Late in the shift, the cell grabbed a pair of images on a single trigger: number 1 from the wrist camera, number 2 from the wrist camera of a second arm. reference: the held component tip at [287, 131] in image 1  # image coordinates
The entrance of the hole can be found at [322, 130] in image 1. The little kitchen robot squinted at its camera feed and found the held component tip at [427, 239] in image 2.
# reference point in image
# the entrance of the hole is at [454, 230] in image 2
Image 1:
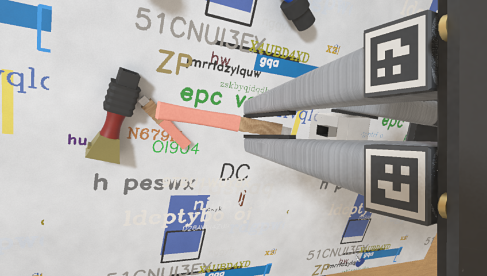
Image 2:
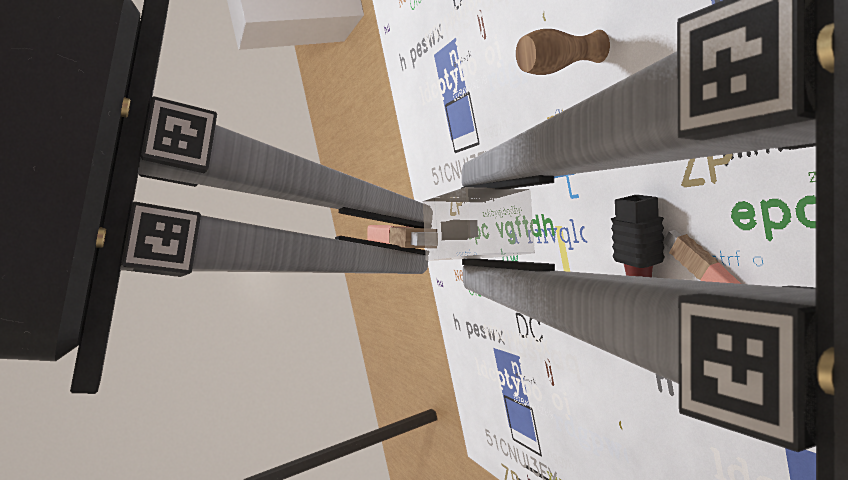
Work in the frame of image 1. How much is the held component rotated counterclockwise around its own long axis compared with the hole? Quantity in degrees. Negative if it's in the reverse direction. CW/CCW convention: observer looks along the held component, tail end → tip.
2

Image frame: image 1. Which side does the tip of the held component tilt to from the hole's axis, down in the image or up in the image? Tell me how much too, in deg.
down, 9°

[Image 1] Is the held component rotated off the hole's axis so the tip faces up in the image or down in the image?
down

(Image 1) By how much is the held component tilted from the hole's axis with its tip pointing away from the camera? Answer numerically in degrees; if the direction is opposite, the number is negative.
-7

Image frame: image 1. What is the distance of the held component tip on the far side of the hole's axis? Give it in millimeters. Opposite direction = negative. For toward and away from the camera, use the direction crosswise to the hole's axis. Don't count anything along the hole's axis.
2.3

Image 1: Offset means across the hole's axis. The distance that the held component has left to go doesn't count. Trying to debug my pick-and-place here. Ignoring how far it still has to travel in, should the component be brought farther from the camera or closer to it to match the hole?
Closer

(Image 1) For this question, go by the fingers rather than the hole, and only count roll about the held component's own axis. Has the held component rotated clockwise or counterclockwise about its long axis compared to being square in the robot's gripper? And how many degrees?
clockwise, 7°
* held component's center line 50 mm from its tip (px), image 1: [188, 115]
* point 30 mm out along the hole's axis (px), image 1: [275, 131]
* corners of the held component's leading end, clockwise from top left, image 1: [284, 126], [292, 128], [290, 136], [282, 134]
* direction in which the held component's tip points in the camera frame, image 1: [0.91, 0.13, 0.39]
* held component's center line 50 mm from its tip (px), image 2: [387, 234]
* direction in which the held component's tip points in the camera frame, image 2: [0.32, 0.04, -0.95]
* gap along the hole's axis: 21.1 mm
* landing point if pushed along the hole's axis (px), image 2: [460, 232]
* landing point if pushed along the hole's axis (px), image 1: [319, 131]
